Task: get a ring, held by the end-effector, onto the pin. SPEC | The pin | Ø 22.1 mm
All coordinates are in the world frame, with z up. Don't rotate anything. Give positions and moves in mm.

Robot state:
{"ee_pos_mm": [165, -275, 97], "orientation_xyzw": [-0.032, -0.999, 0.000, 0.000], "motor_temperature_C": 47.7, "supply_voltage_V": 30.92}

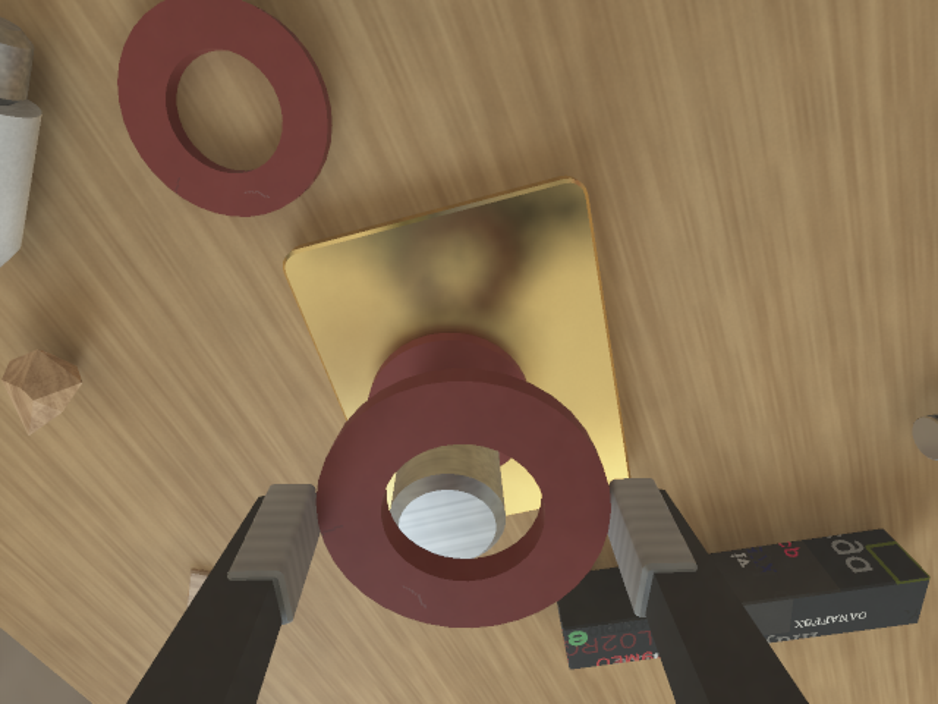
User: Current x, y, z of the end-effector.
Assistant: [165, -275, 97]
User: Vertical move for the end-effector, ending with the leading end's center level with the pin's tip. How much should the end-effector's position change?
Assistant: [0, 0, -13]
